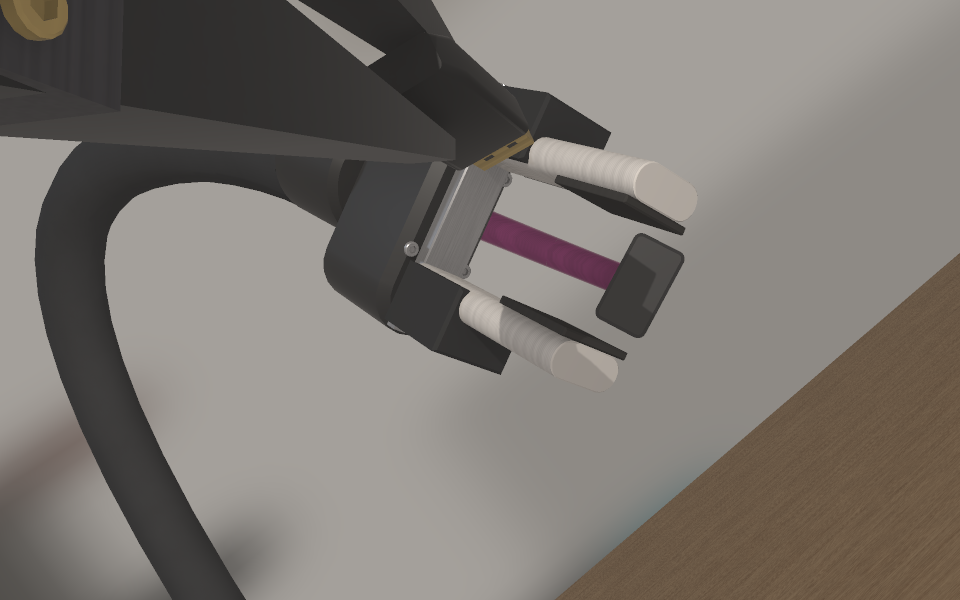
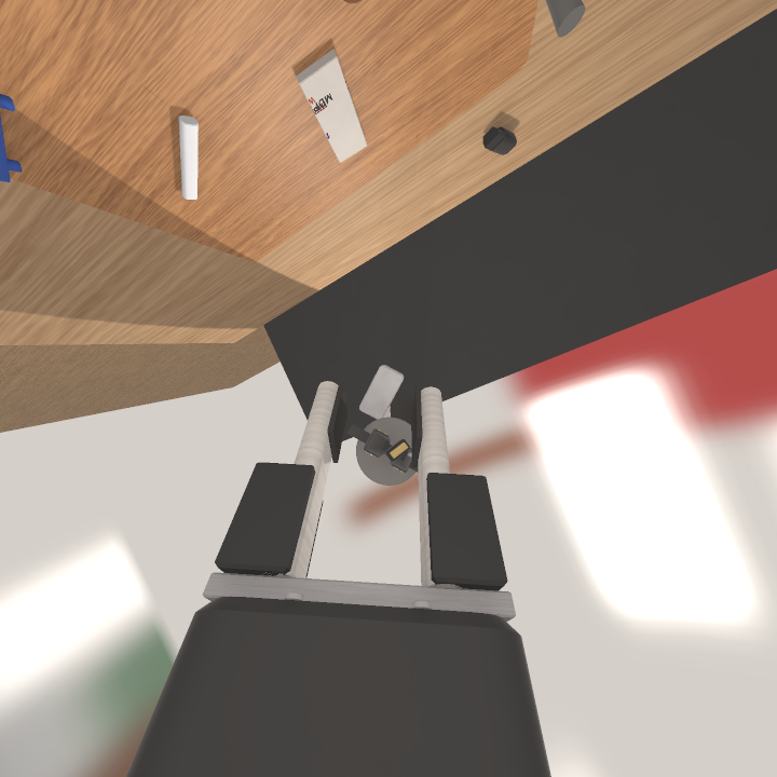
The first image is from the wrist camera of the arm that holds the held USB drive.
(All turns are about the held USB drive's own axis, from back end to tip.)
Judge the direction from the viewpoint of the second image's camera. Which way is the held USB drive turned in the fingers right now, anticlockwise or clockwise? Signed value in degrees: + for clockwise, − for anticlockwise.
25
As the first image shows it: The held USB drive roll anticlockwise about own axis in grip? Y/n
Yes
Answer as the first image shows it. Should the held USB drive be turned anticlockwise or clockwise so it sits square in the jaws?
Clockwise
